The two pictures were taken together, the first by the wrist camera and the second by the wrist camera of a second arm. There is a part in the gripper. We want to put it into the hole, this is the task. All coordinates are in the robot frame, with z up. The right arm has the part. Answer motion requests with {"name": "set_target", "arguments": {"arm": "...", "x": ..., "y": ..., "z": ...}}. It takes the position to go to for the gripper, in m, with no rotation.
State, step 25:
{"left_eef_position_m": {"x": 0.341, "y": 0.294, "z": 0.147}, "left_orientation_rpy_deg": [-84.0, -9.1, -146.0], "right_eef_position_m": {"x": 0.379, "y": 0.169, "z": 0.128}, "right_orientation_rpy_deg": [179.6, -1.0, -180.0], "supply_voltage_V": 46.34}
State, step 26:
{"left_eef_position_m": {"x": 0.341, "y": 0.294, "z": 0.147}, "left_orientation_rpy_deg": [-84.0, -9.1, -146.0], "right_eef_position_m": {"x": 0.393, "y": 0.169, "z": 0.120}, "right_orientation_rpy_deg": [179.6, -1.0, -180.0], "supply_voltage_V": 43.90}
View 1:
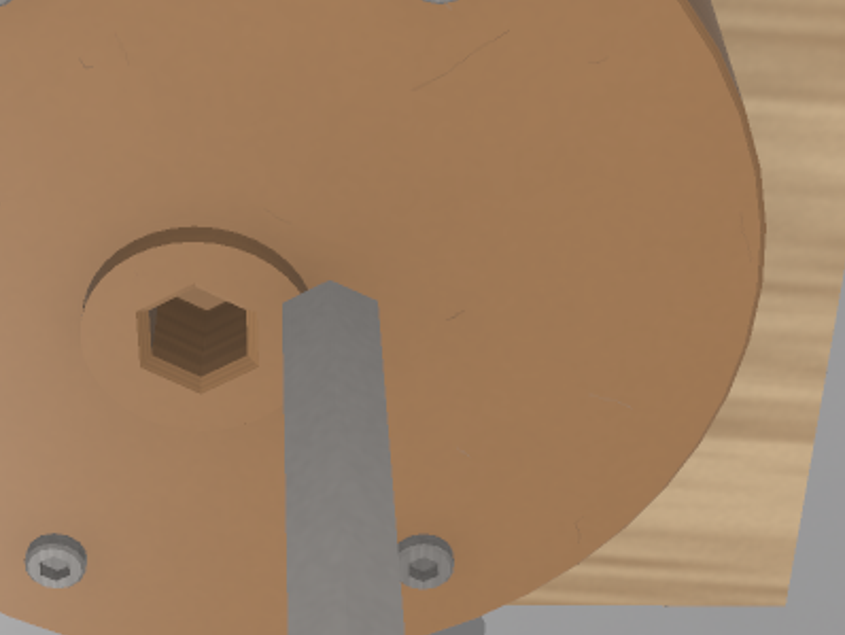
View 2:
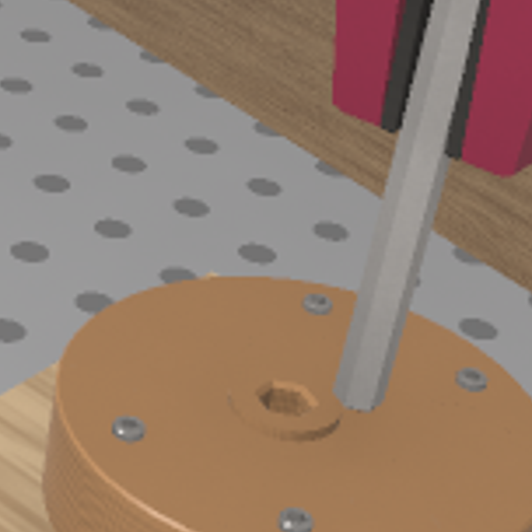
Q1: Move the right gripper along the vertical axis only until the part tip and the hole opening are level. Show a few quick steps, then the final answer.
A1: Now at {"x": 0.393, "y": 0.169, "z": 0.120}
Move by {"x": 0.000, "y": 0.000, "z": -0.003}
x: 0.393 + 0.000 = 0.393
y: 0.169 + 0.000 = 0.169
z: 0.120 - 0.003 = 0.117
So: {"name": "set_target", "arguments": {"arm": "right", "x": 0.393, "y": 0.169, "z": 0.117}}
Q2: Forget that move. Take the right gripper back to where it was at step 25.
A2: {"name": "set_target", "arguments": {"arm": "right", "x": 0.379, "y": 0.169, "z": 0.128}}
